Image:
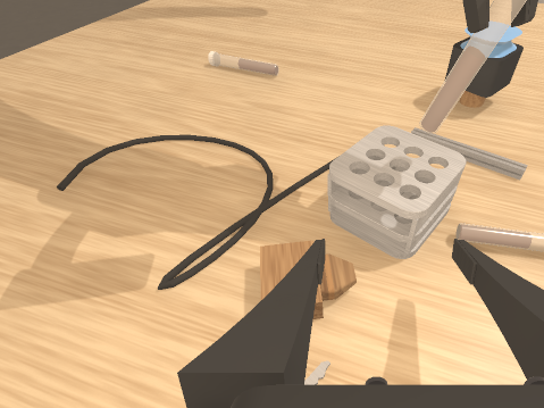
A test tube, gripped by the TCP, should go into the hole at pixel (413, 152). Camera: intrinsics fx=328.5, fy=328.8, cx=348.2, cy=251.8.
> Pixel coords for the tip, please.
x=427, y=127
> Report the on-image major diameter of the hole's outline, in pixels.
20
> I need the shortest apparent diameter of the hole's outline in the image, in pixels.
11
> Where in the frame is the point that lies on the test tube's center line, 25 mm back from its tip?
x=449, y=93
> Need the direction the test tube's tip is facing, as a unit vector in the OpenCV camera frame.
[-0.32, 0.49, 0.81]
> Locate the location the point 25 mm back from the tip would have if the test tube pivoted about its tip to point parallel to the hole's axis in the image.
x=436, y=88
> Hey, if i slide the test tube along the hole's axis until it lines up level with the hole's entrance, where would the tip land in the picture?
x=420, y=158
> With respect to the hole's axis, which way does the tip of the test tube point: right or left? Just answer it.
Left
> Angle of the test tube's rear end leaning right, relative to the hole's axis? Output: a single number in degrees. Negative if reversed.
18
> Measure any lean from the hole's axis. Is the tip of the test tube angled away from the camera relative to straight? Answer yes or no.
yes
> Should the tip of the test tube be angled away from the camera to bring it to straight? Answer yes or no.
no
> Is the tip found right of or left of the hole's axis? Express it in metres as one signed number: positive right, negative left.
0.006
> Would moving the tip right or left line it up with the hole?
Left
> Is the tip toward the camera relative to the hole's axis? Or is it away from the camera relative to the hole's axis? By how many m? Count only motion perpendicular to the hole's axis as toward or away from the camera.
0.006 m toward
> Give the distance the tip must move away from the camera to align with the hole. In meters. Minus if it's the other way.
0.006
